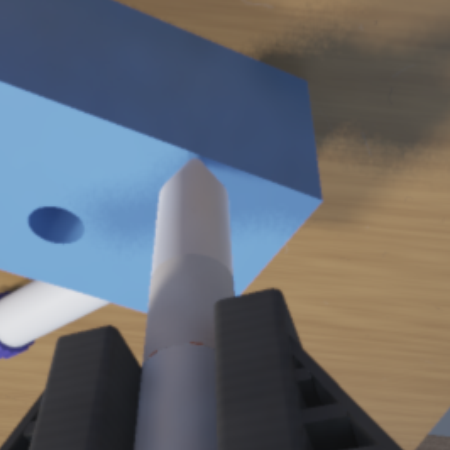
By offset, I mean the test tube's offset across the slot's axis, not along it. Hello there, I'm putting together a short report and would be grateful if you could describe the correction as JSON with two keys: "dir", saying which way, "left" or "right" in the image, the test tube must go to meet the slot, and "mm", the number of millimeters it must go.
{"dir": "left", "mm": 27.8}
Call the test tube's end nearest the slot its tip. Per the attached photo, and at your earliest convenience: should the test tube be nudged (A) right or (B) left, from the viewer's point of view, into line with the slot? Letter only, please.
B
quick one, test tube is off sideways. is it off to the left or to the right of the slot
to the right
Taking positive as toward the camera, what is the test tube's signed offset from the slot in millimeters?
+32.0 mm
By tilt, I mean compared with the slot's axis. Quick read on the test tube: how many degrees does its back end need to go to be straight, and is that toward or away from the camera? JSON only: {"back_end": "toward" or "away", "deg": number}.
{"back_end": "away", "deg": 9.2}
